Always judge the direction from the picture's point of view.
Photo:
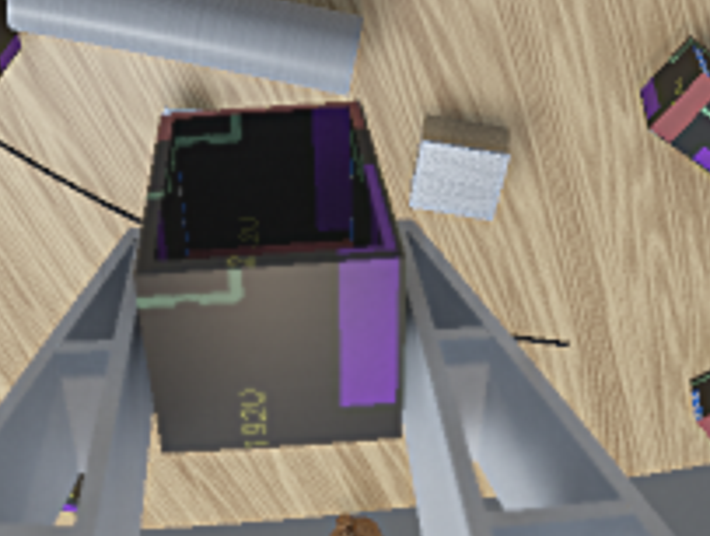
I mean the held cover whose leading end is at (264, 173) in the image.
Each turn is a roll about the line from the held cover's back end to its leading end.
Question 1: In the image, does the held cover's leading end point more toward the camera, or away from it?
toward
